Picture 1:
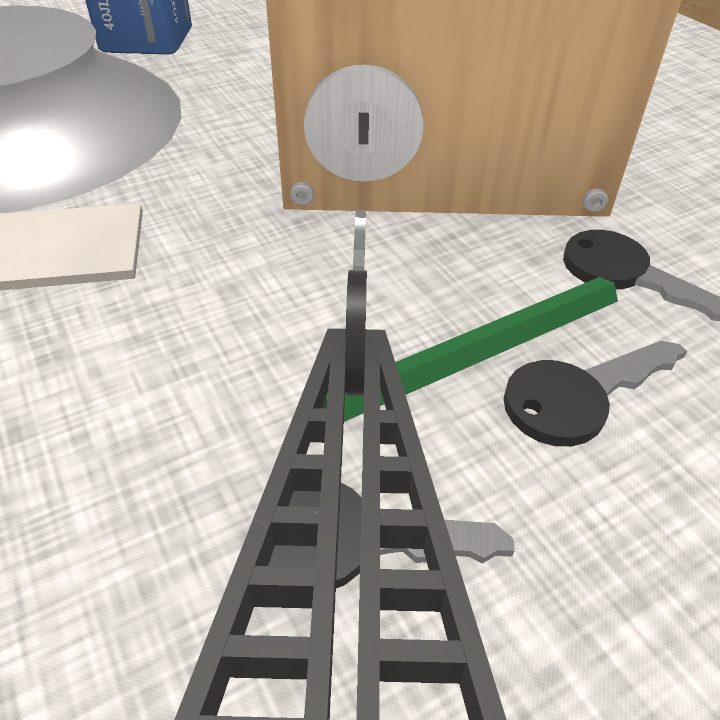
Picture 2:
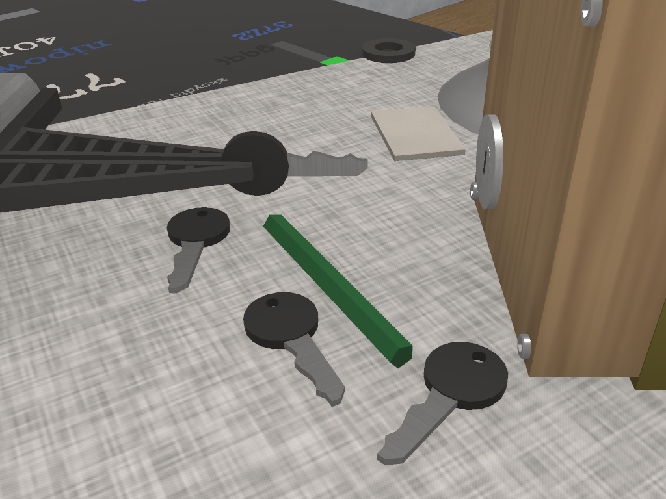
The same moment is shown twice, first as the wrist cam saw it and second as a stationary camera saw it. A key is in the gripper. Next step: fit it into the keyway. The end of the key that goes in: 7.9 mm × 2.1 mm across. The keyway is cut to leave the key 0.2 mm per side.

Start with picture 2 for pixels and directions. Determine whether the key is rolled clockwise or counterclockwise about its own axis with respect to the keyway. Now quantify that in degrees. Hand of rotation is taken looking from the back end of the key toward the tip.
0.0°
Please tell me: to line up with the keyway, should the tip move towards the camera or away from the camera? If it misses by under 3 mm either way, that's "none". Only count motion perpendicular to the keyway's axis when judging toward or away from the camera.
none
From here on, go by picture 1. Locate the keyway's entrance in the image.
(363, 128)
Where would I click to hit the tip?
(360, 214)
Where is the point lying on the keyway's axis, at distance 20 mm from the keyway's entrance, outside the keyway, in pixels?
(361, 172)
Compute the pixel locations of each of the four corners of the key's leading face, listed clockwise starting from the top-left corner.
(355, 209), (365, 210), (365, 219), (355, 219)
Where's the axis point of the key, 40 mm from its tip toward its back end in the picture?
(355, 354)
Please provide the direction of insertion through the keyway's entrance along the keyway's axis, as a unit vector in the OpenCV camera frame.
[0.02, -0.72, 0.69]
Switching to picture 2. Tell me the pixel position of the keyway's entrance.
(485, 162)
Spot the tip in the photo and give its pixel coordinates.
(367, 163)
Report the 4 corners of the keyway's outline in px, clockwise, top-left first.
(485, 148), (487, 152), (484, 176), (482, 172)
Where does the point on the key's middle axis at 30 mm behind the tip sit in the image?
(271, 163)
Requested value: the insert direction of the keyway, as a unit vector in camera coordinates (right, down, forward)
[1.00, -0.01, -0.01]
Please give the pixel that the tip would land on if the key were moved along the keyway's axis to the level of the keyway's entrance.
(485, 162)
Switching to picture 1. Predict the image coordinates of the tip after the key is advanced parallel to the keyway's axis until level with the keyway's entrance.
(364, 128)
